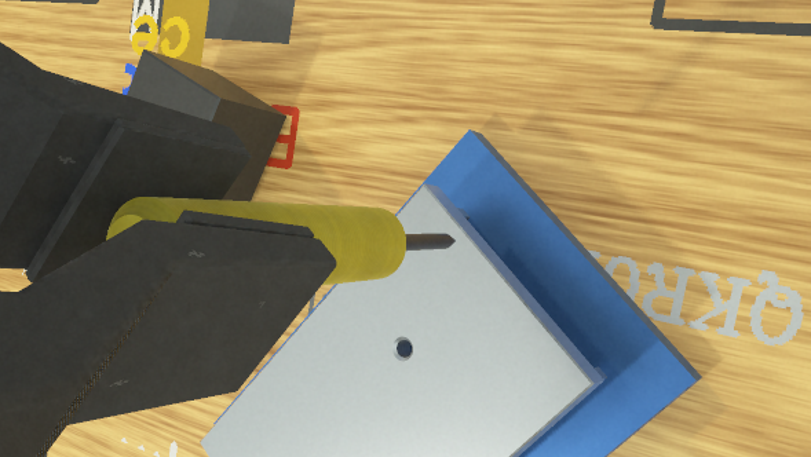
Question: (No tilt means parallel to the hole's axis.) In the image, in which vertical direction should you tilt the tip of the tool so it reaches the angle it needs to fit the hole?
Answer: Down

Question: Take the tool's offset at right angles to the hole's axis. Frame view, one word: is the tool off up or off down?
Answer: up

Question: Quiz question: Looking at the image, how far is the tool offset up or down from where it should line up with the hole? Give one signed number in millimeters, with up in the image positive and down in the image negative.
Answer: +22.7 mm

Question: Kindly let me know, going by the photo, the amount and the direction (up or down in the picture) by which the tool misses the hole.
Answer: Up, 22.7 mm

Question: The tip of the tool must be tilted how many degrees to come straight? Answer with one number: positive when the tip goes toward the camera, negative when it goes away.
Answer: +4°

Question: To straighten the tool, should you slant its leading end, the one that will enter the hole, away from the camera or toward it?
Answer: toward

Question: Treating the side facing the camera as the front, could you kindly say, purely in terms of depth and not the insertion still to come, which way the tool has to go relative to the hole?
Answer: Toward the back

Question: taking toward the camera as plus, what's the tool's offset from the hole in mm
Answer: +20.1 mm
